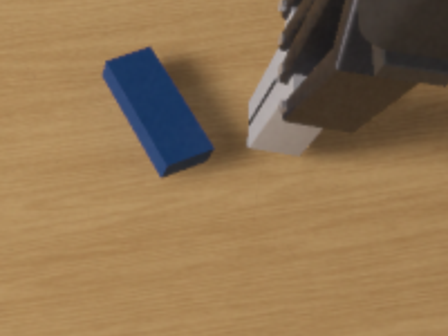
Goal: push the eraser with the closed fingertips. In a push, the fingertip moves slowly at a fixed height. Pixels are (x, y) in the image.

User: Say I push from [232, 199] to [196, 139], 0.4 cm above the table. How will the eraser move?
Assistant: It slides, and turns counterclockwise by about 15° (seen from above).
